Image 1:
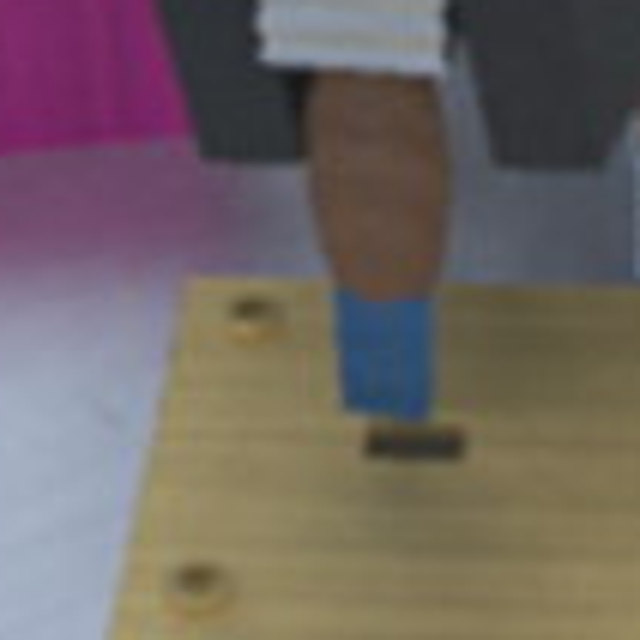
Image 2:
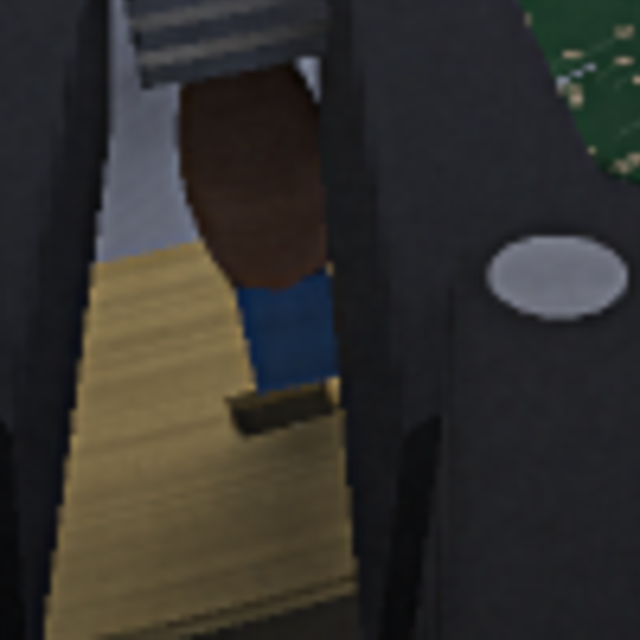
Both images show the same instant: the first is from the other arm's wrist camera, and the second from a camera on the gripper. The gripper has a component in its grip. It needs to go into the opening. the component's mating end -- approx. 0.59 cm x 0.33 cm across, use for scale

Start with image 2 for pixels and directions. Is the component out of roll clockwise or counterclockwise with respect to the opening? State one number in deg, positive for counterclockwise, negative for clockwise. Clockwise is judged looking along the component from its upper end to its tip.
-6

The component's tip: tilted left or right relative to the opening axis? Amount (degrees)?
0°
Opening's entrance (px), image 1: [414, 438]
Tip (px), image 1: [390, 402]
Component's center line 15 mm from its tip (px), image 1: [380, 220]
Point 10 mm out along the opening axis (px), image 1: [408, 321]
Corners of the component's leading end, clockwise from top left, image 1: [351, 382], [439, 390], [429, 422], [341, 413]
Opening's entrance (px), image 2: [282, 405]
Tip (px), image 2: [297, 370]
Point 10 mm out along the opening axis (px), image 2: [261, 307]
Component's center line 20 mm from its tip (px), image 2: [254, 154]
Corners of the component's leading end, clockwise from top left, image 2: [250, 364], [337, 346], [346, 376], [257, 395]
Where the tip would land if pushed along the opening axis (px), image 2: [303, 399]
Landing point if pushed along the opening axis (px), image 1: [392, 437]
